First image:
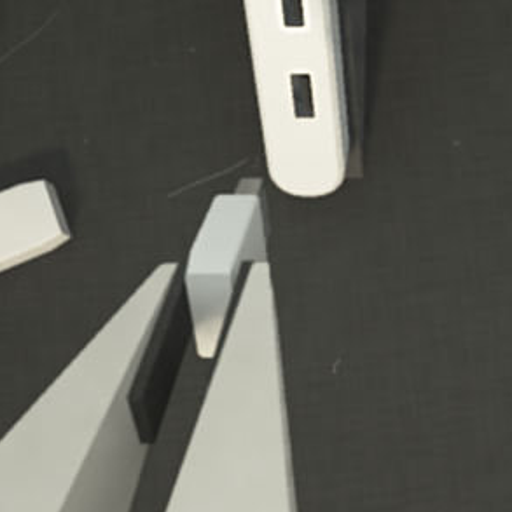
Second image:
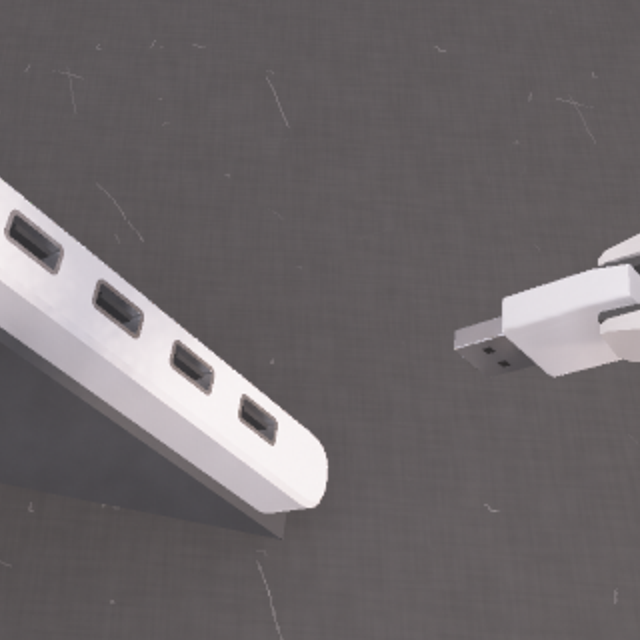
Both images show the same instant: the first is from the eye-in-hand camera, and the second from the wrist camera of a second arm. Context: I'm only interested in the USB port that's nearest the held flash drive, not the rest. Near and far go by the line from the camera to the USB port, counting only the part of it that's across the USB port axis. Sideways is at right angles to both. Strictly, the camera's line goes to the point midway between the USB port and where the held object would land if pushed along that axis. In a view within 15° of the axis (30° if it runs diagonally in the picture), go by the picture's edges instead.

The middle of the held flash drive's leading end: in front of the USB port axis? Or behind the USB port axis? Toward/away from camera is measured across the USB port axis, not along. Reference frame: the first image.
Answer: In front
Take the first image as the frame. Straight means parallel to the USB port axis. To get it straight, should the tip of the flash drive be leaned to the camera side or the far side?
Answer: Lean it 5° to the camera side.
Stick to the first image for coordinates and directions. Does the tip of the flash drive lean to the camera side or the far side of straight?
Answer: It leans to the far side, by 5°.
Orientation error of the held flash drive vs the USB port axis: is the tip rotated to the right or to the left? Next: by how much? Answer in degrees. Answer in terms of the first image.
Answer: Right, 2°
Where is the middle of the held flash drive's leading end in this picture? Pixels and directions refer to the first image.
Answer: [255, 205]
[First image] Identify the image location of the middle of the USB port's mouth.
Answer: [302, 96]
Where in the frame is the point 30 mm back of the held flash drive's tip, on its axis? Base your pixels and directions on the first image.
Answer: [221, 296]
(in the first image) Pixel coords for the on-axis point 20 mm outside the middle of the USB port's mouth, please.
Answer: [290, 138]
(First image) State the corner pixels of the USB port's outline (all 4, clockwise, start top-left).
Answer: [289, 73], [310, 72], [315, 118], [294, 118]
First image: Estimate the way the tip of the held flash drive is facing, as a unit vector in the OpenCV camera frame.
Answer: [-0.01, -0.48, 0.88]
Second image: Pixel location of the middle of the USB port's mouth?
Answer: [258, 419]
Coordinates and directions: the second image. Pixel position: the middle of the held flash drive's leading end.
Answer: [470, 354]
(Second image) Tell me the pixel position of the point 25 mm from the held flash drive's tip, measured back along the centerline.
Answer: [592, 319]
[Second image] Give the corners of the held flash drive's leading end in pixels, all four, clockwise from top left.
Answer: [453, 330], [488, 359], [487, 379], [452, 349]
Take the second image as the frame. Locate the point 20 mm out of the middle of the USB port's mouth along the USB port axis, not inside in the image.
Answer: [330, 405]
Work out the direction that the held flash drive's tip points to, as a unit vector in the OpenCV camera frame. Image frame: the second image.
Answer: [-0.68, 0.29, 0.68]
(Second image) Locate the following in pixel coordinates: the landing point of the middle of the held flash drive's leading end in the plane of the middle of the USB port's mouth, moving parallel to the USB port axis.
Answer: [238, 405]
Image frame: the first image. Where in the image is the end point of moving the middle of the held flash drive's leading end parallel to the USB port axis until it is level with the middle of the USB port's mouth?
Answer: [298, 68]
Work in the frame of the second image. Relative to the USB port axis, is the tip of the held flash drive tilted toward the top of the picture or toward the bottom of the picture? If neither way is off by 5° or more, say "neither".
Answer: neither
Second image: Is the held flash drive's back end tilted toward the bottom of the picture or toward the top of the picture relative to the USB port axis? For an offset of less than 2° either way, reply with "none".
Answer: Up
